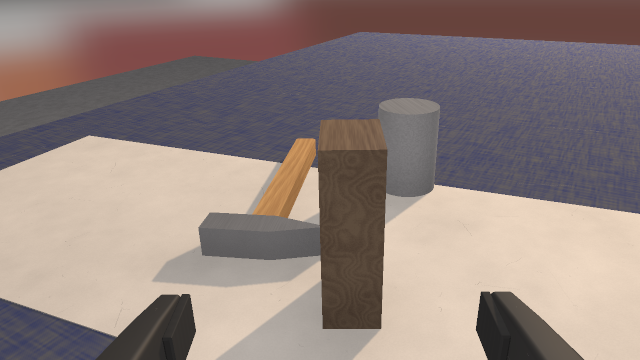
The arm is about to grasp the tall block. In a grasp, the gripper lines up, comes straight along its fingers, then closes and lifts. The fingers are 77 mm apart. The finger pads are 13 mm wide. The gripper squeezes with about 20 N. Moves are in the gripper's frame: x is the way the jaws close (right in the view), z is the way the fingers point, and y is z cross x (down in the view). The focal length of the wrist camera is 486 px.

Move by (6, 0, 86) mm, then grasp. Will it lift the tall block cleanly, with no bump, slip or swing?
No.
